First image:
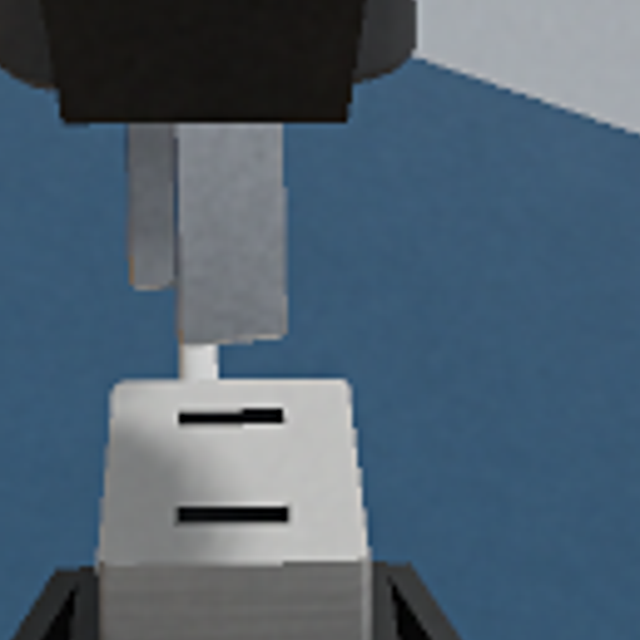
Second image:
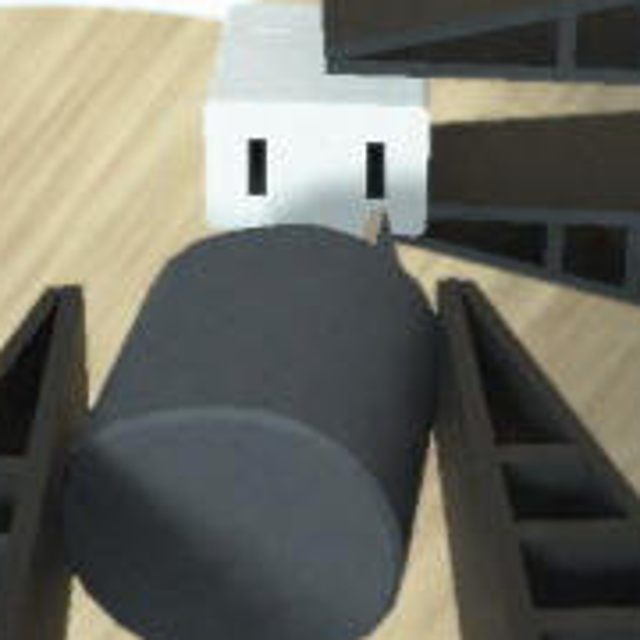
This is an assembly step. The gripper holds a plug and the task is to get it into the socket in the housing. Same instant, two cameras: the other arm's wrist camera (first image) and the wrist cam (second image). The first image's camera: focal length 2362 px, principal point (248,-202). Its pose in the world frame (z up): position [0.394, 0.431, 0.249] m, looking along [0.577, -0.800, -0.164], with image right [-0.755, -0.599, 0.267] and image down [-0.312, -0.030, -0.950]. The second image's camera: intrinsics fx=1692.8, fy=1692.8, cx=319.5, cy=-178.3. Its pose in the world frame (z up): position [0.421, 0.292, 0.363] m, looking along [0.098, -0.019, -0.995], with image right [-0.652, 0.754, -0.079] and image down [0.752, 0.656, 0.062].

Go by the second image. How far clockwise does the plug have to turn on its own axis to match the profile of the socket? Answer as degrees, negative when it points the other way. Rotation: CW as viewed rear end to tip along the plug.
15

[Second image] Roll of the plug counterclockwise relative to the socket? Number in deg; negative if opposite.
15

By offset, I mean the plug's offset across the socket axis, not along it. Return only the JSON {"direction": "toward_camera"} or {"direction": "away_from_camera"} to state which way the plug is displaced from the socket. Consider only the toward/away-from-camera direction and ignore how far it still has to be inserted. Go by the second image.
{"direction": "away_from_camera"}

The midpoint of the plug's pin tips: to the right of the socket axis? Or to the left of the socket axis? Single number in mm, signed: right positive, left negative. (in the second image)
2

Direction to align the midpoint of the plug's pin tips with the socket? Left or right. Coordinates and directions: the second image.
Left

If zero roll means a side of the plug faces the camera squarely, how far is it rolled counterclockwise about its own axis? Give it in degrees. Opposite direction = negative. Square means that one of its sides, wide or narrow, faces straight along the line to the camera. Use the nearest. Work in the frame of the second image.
30

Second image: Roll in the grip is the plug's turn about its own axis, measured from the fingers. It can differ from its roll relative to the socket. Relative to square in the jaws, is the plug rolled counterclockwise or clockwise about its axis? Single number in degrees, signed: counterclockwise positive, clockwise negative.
15

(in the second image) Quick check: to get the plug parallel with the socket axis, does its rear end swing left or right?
Right

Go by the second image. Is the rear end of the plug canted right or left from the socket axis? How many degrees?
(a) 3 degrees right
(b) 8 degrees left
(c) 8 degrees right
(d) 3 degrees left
b

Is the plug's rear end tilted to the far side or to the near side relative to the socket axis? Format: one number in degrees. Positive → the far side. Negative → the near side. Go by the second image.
1

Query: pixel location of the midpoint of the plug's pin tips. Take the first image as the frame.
(204,312)

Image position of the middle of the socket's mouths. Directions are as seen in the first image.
(231,464)

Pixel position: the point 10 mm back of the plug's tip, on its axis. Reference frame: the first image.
(200,151)

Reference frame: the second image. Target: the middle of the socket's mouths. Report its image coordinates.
(316,169)

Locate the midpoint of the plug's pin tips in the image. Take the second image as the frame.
(325,240)

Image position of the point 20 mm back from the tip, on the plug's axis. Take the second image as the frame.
(283,366)

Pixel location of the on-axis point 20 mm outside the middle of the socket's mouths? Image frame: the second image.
(305,280)

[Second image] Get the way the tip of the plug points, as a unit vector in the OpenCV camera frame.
[0.19, -0.34, 0.92]

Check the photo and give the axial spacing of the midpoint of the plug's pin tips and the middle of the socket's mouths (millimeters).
11

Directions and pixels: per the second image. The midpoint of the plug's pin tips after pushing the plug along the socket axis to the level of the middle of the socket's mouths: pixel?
(330,182)

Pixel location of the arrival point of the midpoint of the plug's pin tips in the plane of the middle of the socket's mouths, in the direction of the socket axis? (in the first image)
(207,476)

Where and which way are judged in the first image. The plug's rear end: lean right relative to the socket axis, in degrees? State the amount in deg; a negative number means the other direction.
-1
